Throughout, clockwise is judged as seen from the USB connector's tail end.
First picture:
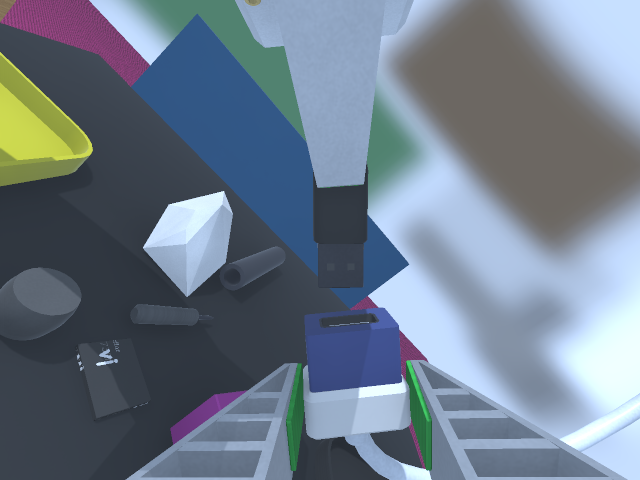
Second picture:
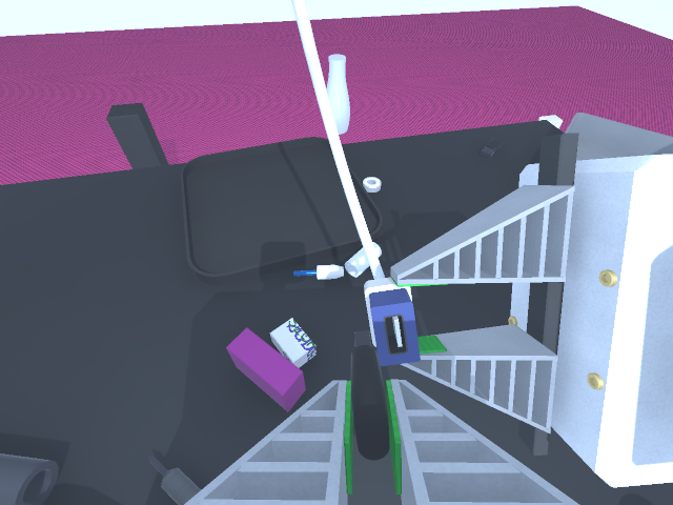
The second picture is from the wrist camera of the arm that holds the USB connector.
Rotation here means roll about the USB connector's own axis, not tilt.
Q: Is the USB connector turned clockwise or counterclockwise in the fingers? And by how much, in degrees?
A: Counterclockwise, 4°
